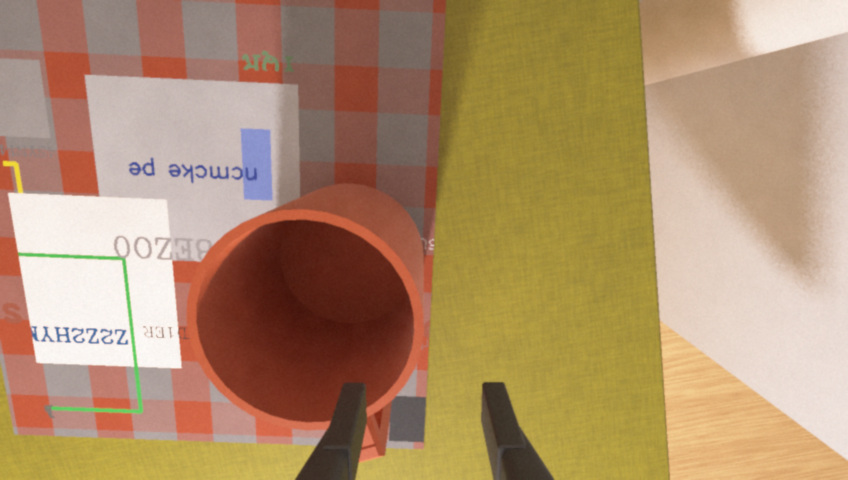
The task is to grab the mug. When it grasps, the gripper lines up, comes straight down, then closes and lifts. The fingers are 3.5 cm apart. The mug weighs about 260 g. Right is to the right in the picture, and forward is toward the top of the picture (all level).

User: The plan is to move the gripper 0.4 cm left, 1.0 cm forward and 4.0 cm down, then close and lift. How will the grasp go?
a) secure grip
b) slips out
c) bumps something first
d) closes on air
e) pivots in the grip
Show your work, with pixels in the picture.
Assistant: Open fingertips: (369, 320) and (459, 319)
Their height above the table: 8.5 cm
Way in: clear.
The fingers overlap it by 1.2 cm from their tips.
Width at the pads: 0.3 cm
Once gripped, the pads press on it head-on.
Weight: about 260 g
Center of mass: (340, 290), 3.9 cm horizontally from the middle of where it's gripped
The pads can hold that.
Answer: a
